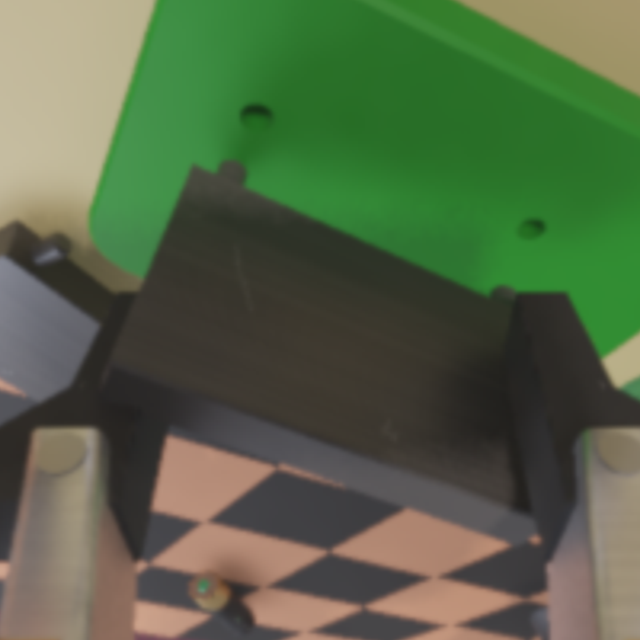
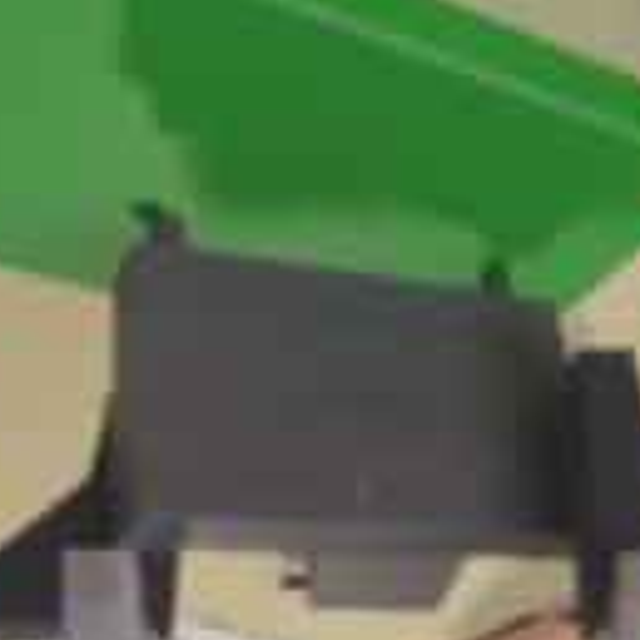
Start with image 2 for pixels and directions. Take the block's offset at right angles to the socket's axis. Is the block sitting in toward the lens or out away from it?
in
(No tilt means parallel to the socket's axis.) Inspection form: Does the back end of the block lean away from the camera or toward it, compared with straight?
The back end leans 1.6° away from the camera.
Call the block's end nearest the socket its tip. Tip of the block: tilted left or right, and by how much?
Left by 7.7°
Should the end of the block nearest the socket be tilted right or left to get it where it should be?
right
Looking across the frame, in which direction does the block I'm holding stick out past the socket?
To the right.
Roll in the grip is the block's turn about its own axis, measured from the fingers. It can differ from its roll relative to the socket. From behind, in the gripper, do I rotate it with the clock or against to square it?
against
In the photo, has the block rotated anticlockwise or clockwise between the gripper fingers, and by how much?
It has rotated 25.5° clockwise between the fingers.
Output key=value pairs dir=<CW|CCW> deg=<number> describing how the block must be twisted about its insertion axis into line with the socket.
dir=CW deg=1.6
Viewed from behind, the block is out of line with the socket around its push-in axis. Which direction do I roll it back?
Clockwise
